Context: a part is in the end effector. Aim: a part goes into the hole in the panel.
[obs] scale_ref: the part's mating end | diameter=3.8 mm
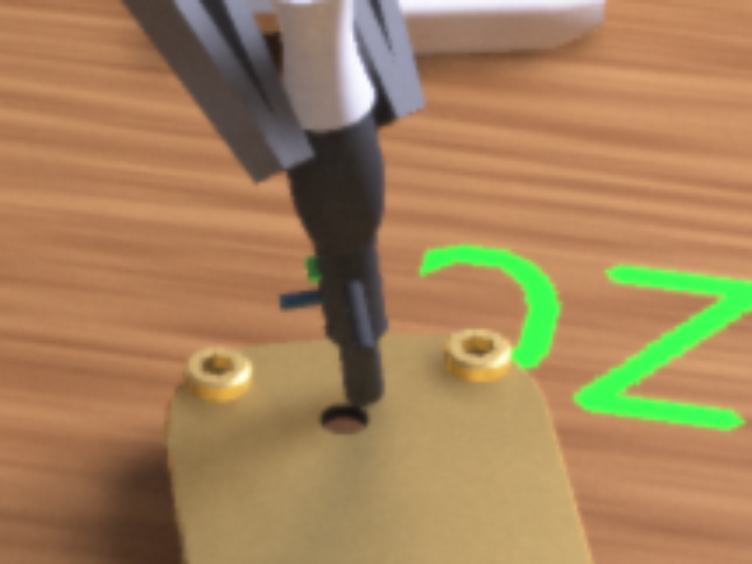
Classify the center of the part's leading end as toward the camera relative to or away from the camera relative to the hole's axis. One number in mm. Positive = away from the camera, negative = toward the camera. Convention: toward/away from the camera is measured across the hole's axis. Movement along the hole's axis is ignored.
2.9

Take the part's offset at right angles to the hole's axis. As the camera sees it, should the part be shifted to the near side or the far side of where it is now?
the near side

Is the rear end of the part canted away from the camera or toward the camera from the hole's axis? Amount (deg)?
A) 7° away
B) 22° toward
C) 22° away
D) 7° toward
D

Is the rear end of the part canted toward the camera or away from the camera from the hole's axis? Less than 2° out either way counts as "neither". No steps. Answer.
toward

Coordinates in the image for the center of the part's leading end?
(365, 391)

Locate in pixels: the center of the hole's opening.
(344, 419)

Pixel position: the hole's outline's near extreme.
(344, 433)

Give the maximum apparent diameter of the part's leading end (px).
41 px

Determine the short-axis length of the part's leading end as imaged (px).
28 px

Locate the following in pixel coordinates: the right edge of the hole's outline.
(367, 419)

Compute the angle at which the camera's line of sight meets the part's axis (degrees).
45°

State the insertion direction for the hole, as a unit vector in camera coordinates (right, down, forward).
[0.02, 0.79, 0.61]

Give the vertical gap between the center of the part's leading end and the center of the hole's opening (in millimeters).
0.9 mm

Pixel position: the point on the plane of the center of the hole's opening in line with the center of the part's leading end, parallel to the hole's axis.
(364, 399)
